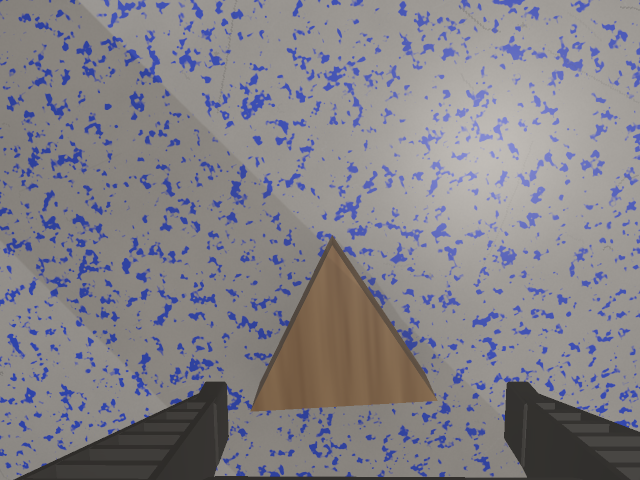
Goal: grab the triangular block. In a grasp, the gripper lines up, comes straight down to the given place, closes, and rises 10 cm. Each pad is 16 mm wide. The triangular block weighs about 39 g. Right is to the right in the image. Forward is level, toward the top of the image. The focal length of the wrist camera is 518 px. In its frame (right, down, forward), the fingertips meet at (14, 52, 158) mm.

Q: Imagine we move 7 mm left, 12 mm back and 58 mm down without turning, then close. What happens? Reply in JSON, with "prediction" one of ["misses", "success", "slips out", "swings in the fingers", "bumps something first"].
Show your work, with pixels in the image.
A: Open fingertips: (239, 372) and (440, 372)
Their height above the table: 12 mm
Way in: clear.
The fingers overlap it by 16 mm from their tips.
Width at the pads: 72 mm
Once gripped, the pads press on it about 15° from head-on.
Weight: about 39 g
Center of mass: (339, 341), 17 mm horizontally from the middle of where it's gripped
The pads can hold that.
Answer: {"prediction": "success"}
